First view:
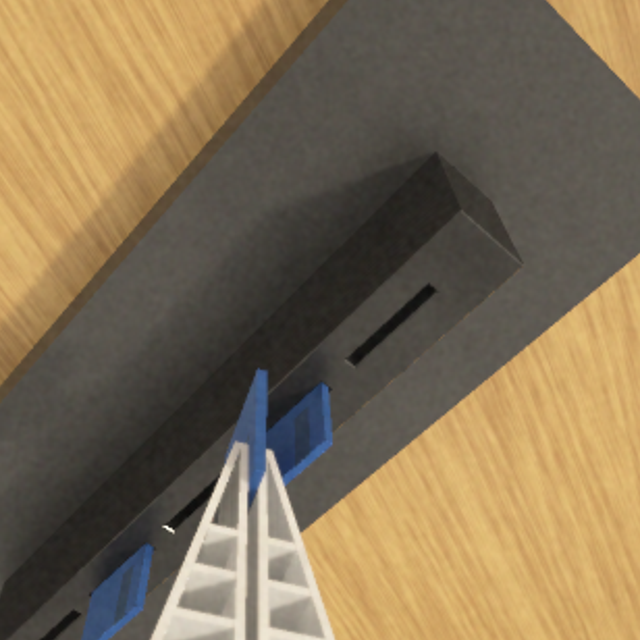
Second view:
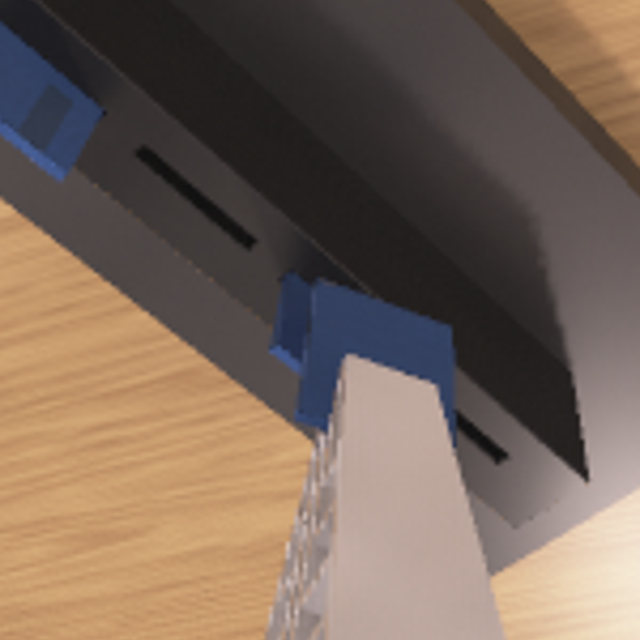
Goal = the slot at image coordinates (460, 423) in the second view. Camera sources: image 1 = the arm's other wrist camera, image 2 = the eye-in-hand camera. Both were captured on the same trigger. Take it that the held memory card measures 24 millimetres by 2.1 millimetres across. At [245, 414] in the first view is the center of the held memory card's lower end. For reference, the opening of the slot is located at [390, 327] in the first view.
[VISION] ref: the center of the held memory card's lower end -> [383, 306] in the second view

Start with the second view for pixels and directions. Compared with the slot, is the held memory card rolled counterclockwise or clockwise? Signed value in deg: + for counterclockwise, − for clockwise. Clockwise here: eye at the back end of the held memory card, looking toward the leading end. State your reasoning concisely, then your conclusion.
Across its leading end, its midline runs from [315, 281] to [449, 331]
Matched to the slot, that would run from [332, 262] to [432, 349]
So it's rolled about 23° counterclockwise
Final answer: 23
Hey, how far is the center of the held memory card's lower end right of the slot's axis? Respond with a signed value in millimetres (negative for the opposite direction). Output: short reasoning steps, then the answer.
Leading end at [383, 306], slot at [460, 423]
Gap along the axis ≈ 7.8 mm
Pushed straight in, it lands at [385, 279]
Its miss has a component of 76.9 px left
Scale that way ≈ 5.65 px/mm
Offset = 76.9 / 5.65 = 13.6 mm
Final answer: -13.6
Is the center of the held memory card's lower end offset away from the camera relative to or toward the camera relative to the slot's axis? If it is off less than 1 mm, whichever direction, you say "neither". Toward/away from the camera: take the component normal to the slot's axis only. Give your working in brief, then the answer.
The second view: leading end at [383, 306], slot at [460, 423]
The first view: leading end at [245, 414], slot at [390, 327]
Let g be the gap along the axis, d the offset away from the second view's camera, and s the offset to the right in the second view
s ≈ -13.6 mm
In the second view it looks -19.1 mm out along the axis: 0.67 g + 0.74 d + 0.04 s = -19.1
In the first view it looks -33.8 mm across the axis (right is positive): 0.99 d + 0.13 s = -33.8
Solving: g = 8.0 mm, d = -32.4 mm
Final answer: Toward
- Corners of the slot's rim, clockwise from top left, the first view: [346, 360], [428, 285], [437, 292], [354, 367]
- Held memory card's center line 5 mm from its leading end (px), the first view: [244, 428]
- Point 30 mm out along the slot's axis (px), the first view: [408, 413]
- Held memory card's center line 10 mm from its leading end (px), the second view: [381, 345]
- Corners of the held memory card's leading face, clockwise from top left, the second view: [318, 276], [452, 326], [447, 335], [313, 286]
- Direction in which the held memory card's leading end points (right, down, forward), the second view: [0.00, -0.53, 0.85]
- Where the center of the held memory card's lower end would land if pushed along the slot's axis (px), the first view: [246, 392]
